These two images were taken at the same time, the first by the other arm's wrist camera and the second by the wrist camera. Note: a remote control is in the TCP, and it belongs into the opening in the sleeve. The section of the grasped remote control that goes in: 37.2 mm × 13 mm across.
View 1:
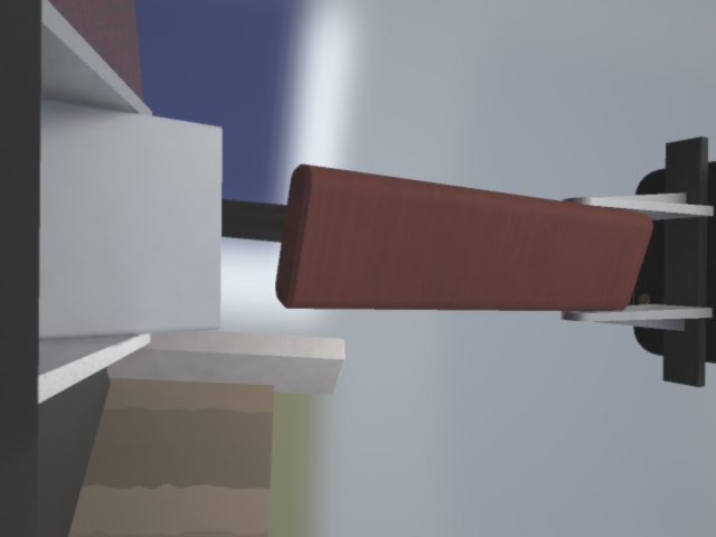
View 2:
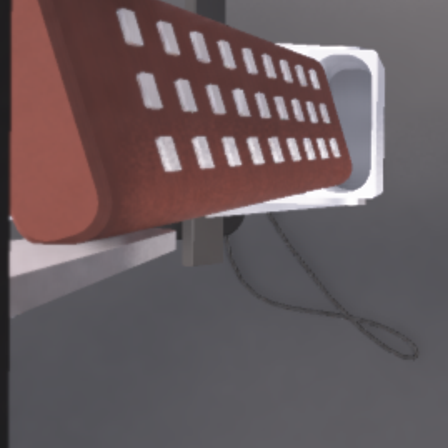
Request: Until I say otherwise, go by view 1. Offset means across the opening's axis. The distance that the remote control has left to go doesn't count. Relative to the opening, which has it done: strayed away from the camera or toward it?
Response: toward
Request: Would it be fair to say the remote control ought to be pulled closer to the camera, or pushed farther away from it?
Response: pushed
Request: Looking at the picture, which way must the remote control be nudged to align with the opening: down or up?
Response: Up
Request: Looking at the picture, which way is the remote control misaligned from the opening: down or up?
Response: Down
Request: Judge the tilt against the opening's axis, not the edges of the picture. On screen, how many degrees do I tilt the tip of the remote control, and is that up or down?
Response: 2°, down
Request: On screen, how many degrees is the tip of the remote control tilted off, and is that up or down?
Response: 2°, up
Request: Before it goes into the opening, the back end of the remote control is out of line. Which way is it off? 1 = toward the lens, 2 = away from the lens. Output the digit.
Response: 1
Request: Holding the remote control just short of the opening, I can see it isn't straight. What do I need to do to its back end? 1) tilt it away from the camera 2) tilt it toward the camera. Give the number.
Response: 1
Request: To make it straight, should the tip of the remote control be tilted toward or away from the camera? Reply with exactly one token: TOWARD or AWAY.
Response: TOWARD
